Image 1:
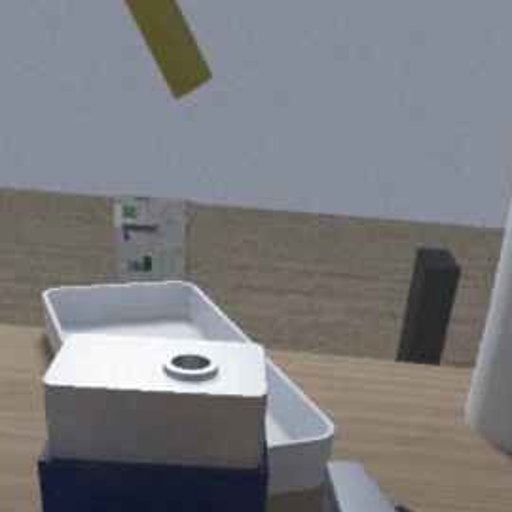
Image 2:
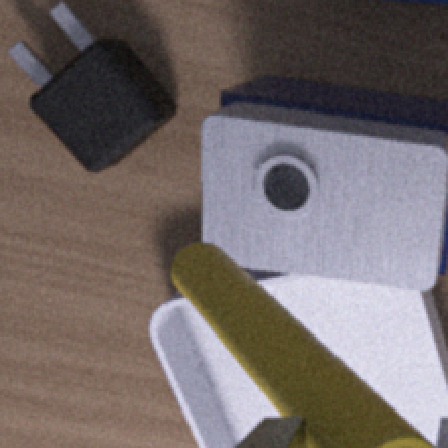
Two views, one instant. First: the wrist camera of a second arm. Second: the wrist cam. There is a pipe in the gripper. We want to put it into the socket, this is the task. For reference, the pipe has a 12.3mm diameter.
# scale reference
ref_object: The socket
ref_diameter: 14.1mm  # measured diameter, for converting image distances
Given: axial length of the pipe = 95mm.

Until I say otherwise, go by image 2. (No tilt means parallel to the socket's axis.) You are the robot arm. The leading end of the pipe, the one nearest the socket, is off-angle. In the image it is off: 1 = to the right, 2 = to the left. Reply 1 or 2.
2

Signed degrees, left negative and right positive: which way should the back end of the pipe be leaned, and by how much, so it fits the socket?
-31°

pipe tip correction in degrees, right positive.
31

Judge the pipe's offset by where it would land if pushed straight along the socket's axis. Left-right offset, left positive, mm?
-1.4 mm

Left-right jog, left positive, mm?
1.4 mm
